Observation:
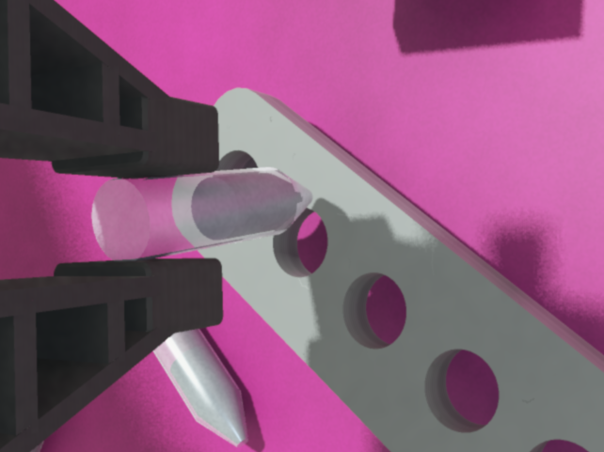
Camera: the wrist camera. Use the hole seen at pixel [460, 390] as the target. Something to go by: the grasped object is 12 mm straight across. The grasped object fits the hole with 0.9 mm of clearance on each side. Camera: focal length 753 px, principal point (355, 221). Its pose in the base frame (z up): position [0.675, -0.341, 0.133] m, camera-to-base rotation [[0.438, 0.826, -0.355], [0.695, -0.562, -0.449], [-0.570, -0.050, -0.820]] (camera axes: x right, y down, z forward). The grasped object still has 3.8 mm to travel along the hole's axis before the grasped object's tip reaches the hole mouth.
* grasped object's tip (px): (306, 196)
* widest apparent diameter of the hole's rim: 85 px
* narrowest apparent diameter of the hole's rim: 72 px
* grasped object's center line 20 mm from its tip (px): (234, 206)
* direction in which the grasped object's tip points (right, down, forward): [0.54, -0.11, 0.83]
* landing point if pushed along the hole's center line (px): (318, 198)

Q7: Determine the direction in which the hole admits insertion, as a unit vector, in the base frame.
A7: [0.00, 0.00, -1.00]

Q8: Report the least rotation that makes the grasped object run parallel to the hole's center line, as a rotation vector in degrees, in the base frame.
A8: [-4, -8, 0]

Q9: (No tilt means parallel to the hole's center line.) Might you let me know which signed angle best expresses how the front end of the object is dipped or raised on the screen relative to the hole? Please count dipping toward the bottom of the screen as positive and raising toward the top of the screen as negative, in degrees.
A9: -9.1°

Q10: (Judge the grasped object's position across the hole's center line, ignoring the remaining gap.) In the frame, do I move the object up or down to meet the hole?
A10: down

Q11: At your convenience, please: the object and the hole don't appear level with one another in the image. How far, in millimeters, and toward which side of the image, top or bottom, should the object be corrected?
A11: Toward the bottom, 35.1 mm

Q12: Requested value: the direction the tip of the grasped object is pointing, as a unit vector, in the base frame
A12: [-0.15, 0.06, -0.99]

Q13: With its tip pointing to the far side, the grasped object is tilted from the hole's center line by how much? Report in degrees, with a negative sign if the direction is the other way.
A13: +1.1

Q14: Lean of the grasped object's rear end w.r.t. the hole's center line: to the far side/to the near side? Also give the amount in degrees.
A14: 1.1° to the near side

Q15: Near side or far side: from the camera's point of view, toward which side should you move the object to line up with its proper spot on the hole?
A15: Near side
